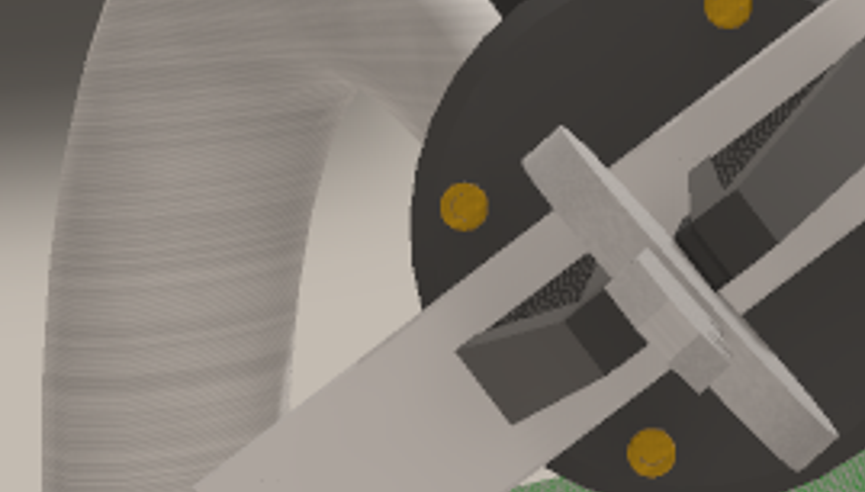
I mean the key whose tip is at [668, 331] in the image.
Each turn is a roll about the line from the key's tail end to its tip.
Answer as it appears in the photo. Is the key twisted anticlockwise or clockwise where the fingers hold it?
Anticlockwise
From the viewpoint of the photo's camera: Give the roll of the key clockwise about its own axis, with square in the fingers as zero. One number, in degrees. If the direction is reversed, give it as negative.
-4
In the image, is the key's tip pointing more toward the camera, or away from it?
Toward
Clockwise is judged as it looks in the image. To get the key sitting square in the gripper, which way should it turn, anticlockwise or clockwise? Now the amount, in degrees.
4 degrees clockwise
